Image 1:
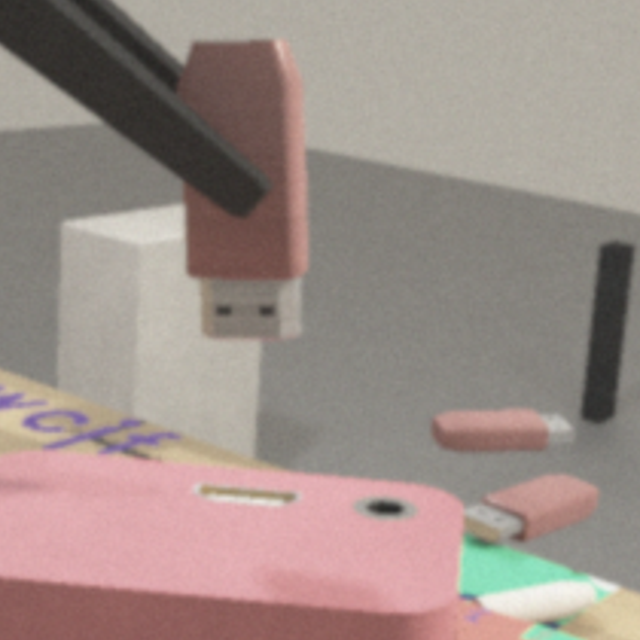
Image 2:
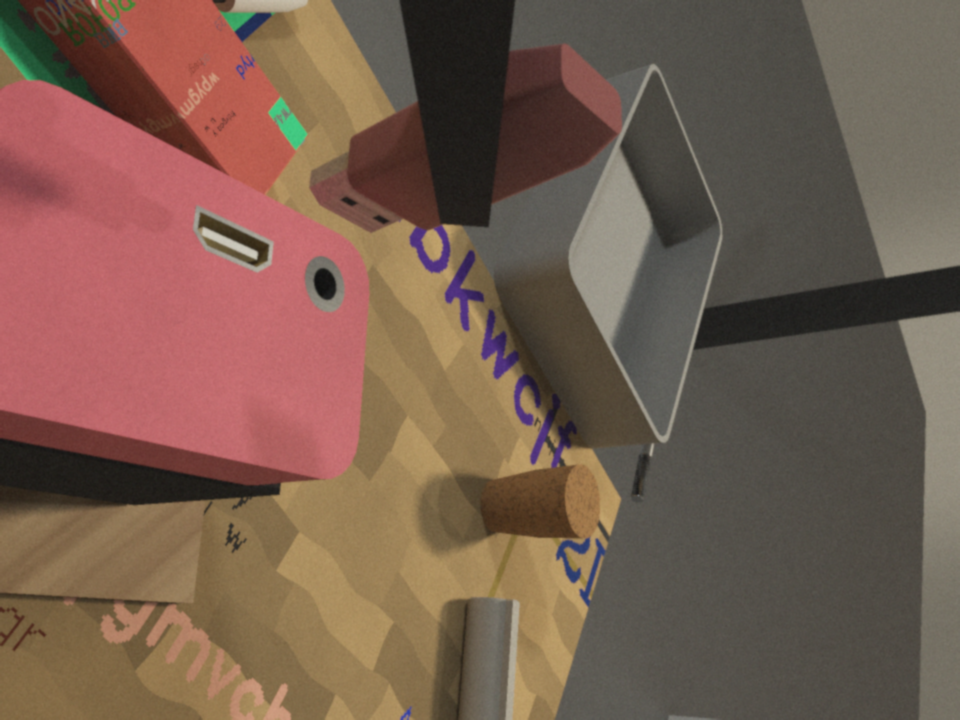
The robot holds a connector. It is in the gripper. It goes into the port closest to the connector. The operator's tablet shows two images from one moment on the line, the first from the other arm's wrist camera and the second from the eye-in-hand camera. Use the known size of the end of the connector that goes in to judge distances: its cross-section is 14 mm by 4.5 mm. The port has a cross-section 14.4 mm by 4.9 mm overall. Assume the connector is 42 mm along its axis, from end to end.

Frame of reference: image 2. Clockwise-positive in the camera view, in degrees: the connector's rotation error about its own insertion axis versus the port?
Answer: 4°

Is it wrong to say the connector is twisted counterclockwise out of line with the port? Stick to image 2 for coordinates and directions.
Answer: Yes

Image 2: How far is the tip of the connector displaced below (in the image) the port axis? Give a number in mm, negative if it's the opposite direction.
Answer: -0.5

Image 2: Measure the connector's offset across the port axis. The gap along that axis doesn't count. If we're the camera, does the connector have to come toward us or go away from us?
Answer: away from us

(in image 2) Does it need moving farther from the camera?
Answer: Yes.

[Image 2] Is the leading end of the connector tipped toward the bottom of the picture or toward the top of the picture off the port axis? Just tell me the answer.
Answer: Down

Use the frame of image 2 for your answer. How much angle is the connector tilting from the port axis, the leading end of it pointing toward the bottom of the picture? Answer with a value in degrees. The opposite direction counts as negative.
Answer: 6

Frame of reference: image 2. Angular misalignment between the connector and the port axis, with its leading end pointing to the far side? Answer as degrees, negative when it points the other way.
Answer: 3

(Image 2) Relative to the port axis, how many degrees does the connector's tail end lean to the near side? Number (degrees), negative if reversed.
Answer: 3
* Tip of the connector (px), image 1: [250, 336]
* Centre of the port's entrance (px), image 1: [246, 495]
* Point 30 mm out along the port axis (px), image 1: [257, 300]
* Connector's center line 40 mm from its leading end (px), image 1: [240, 56]
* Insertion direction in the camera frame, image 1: [-0.09, 0.97, 0.24]
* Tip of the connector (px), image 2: [346, 206]
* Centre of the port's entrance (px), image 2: [234, 242]
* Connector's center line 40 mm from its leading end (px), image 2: [577, 97]
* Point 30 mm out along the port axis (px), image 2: [379, 200]
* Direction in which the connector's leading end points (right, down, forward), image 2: [-0.76, 0.22, 0.61]
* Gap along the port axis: 24.4 mm
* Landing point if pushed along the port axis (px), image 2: [230, 240]
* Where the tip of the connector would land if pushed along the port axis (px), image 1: [241, 494]
